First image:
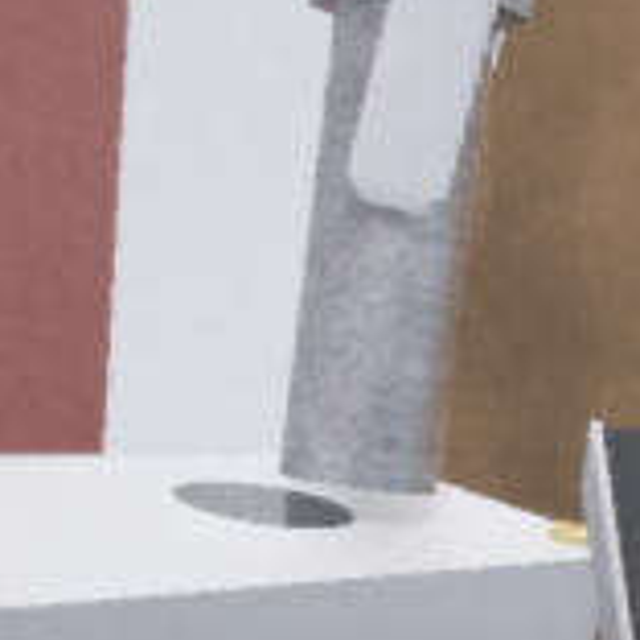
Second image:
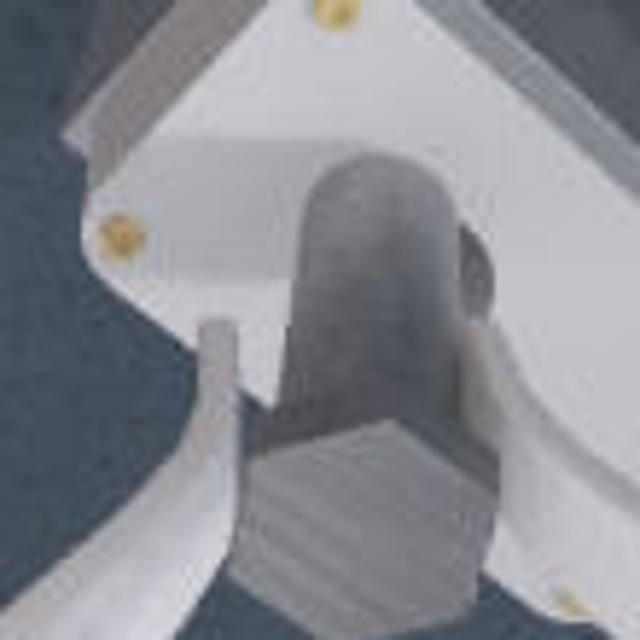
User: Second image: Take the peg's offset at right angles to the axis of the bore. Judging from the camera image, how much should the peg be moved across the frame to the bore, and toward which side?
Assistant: 1.4 mm toward the right
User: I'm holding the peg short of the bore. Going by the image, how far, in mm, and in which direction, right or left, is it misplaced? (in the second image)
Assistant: 1.4 mm, left
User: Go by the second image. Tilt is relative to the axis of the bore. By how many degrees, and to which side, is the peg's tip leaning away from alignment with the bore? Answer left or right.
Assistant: 7 degrees, right
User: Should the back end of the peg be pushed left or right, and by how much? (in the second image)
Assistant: Right, 7°
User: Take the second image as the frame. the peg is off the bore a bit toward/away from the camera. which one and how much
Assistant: toward, 9.6 mm
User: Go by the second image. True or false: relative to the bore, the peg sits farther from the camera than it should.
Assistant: False
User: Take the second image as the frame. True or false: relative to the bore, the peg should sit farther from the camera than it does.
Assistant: True
